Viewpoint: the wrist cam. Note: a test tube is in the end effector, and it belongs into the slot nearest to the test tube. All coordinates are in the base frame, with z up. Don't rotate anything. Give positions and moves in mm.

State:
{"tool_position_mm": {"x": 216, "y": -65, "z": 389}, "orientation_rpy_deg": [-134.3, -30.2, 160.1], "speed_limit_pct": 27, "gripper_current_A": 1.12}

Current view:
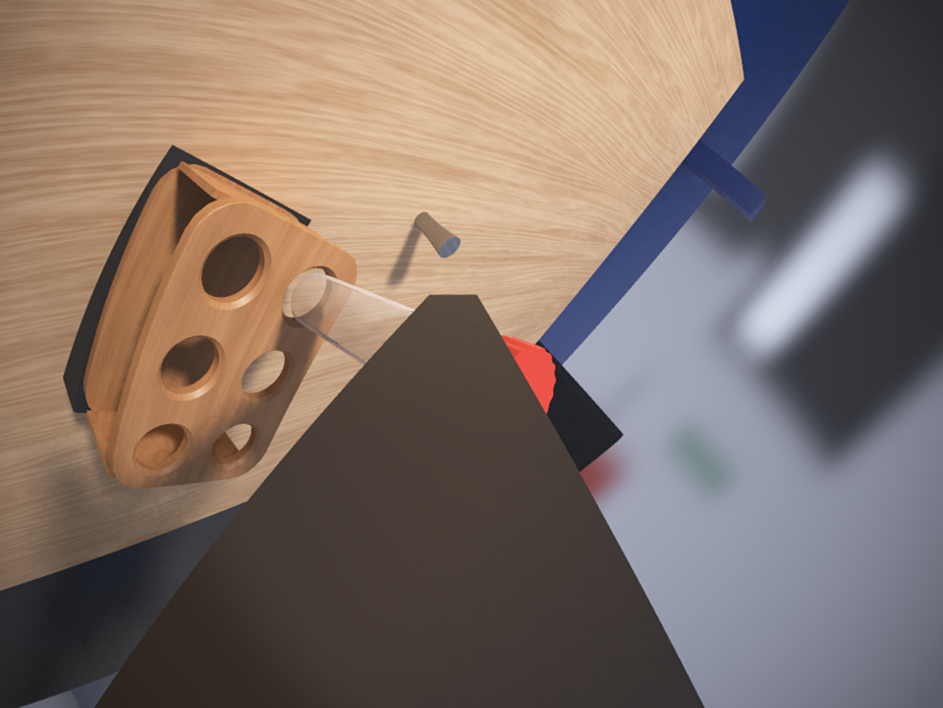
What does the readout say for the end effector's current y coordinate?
-65
